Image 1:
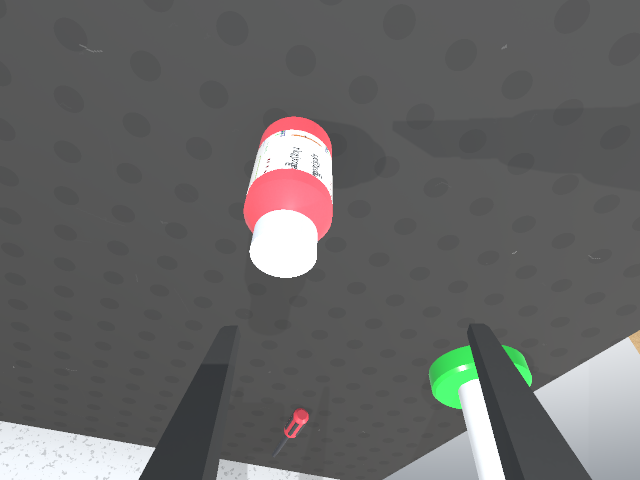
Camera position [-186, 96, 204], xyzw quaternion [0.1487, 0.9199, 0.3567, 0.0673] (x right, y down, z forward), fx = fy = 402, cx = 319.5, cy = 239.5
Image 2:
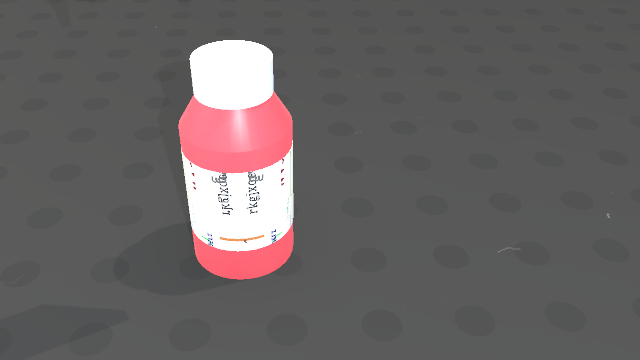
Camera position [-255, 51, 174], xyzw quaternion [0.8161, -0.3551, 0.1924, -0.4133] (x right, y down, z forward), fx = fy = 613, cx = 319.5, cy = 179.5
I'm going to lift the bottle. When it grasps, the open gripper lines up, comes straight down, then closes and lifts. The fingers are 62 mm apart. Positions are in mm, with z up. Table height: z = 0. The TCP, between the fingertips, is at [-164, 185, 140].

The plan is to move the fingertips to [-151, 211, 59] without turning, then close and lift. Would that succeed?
No
